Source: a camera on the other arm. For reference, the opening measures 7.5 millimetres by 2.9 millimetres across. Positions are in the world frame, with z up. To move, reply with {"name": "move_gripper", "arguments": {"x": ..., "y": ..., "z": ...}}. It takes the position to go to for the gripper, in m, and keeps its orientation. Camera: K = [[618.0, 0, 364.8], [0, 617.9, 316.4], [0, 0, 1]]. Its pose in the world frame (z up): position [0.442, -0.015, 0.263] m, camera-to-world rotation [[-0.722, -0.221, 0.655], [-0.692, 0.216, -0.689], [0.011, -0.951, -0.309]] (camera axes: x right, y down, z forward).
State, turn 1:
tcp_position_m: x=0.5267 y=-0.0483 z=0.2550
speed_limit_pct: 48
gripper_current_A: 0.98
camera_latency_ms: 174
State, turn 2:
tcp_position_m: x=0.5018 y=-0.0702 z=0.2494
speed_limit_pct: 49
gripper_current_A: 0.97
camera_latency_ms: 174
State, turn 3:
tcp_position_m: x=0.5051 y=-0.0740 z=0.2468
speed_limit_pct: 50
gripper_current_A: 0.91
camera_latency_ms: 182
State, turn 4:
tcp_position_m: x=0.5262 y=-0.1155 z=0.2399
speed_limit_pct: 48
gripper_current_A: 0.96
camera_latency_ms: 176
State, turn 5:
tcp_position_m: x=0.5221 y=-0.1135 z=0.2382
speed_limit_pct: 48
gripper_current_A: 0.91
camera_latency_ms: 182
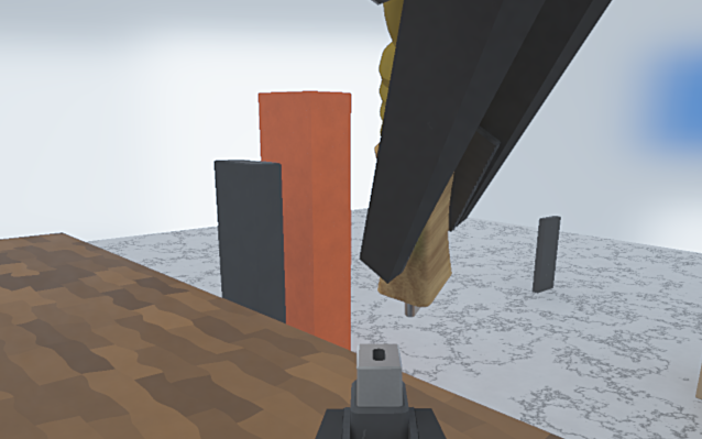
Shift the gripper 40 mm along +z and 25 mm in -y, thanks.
{"name": "move_gripper", "arguments": {"x": 0.5221, "y": -0.1385, "z": 0.2782}}
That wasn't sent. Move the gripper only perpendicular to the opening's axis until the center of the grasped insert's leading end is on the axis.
{"name": "move_gripper", "arguments": {"x": 0.5225, "y": -0.1019, "z": 0.2380}}
